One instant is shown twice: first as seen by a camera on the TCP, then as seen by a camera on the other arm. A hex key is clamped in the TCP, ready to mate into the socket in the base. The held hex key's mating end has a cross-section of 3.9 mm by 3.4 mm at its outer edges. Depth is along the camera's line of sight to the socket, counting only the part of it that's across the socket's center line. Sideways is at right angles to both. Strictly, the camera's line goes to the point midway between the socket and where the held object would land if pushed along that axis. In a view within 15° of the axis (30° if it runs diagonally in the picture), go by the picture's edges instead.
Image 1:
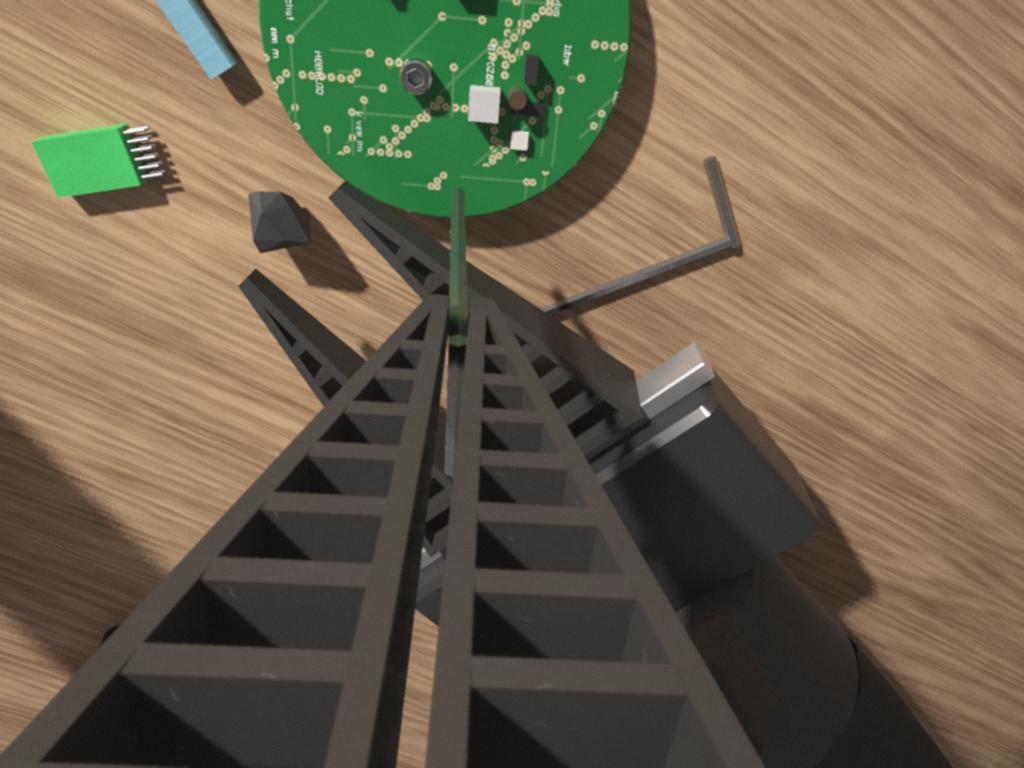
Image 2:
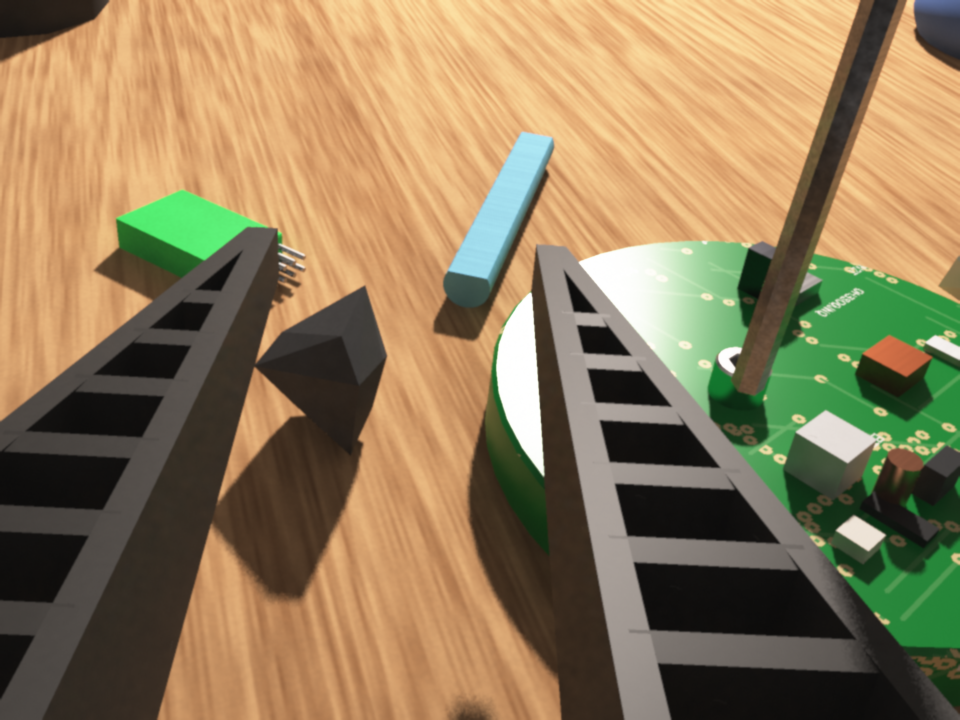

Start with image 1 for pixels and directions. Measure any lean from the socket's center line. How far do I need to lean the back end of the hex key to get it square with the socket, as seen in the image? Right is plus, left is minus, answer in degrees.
-3°
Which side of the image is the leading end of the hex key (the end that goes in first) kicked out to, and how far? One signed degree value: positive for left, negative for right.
3°
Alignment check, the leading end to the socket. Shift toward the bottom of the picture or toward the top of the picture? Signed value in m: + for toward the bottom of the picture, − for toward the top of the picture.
-0.0258
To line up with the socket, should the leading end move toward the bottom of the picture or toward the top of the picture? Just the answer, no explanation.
up
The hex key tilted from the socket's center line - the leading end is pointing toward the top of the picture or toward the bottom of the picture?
up
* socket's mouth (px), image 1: [415, 78]
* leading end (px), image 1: [458, 194]
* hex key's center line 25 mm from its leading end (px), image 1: [458, 231]
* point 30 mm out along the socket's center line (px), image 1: [401, 102]
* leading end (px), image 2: [746, 386]
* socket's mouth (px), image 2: [744, 362]
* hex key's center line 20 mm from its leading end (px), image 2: [798, 241]
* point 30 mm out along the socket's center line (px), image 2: [800, 174]
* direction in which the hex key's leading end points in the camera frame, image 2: [-0.11, 0.77, 0.62]
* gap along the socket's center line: 0.0147 m
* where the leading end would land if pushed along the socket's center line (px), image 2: [718, 479]
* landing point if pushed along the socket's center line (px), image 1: [460, 177]
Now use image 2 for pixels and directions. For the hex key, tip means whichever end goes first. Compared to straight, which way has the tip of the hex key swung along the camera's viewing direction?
Away from the camera
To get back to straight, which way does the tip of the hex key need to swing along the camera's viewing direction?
Toward the camera
